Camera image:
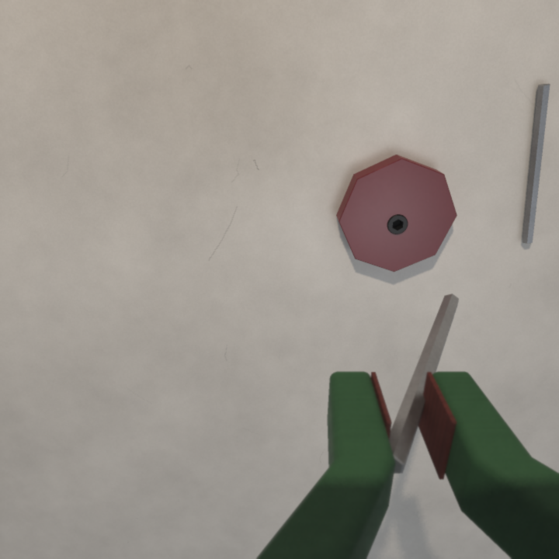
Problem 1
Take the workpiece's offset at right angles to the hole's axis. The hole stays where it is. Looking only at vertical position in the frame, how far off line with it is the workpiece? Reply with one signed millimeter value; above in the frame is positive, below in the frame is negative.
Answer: -1.7 mm

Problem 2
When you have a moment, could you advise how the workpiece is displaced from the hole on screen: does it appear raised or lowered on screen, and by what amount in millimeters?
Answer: Lowered, 1.7 mm

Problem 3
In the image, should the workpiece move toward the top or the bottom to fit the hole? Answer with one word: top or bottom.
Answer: top

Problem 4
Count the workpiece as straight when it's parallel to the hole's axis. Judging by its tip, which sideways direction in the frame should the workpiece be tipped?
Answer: Left

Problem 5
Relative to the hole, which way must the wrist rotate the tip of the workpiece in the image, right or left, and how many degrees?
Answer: Left, 28 degrees

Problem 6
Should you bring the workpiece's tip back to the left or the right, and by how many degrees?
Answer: The left, 28°
